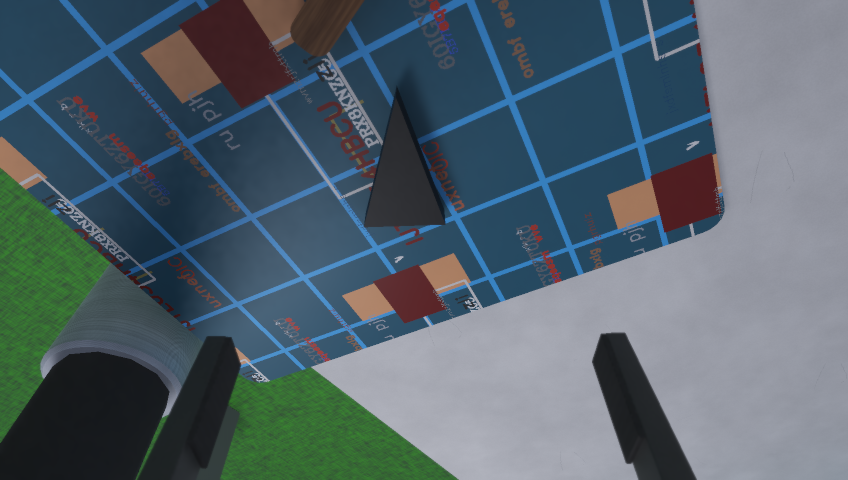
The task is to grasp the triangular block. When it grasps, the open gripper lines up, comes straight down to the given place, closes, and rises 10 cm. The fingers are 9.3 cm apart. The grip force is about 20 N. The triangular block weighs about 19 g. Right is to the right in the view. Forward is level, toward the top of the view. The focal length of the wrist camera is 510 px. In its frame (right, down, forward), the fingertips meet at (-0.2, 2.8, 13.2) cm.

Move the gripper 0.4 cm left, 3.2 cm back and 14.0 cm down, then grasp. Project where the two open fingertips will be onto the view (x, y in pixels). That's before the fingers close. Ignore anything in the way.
(319, 176) and (500, 175)

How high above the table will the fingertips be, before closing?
0.5 cm

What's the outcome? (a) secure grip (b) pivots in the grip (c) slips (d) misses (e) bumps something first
a
